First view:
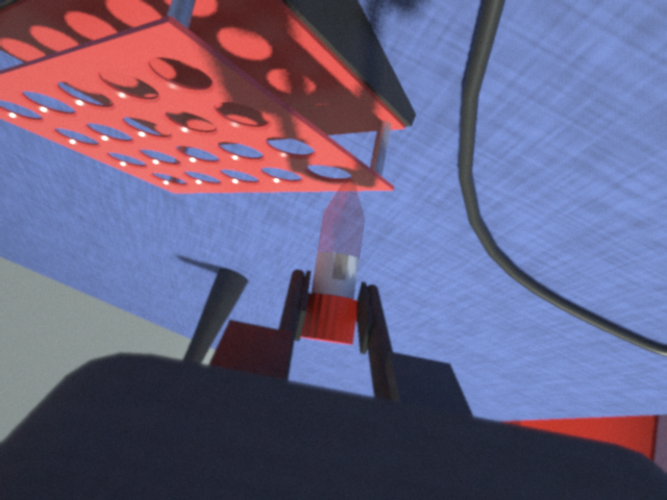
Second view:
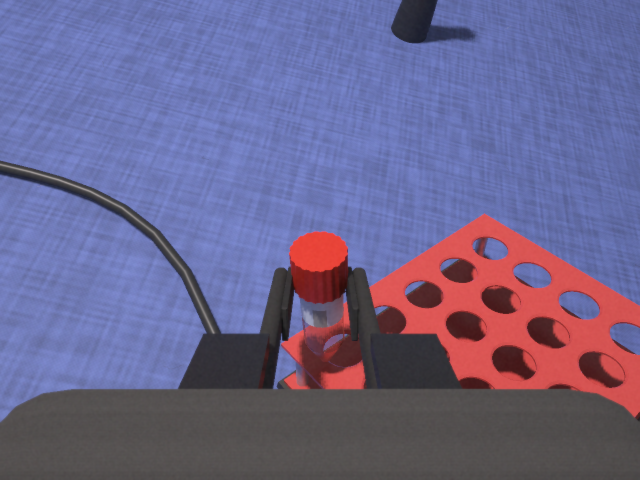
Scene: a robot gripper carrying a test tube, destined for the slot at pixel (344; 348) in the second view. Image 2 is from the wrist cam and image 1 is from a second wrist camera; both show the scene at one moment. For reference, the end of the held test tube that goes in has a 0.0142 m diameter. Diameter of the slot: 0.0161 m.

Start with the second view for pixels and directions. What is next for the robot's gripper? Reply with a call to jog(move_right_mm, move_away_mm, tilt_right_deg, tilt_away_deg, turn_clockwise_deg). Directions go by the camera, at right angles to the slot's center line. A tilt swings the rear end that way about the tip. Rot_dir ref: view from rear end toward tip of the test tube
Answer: jog(6.9, 7.1, 3, 1, 0)
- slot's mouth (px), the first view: [328, 174]
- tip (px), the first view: [349, 180]
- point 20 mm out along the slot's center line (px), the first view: [317, 228]
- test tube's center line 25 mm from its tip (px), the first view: [338, 251]
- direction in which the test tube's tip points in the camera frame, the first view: [0.14, -0.97, 0.19]
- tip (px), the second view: [325, 358]
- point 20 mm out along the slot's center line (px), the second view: [346, 313]
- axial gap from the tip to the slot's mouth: 2.9 mm
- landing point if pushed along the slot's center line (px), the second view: [325, 362]
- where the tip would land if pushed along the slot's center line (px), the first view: [350, 173]
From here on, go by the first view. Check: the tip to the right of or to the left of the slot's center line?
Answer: right
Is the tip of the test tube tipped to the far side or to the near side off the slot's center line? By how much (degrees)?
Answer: 1° to the far side
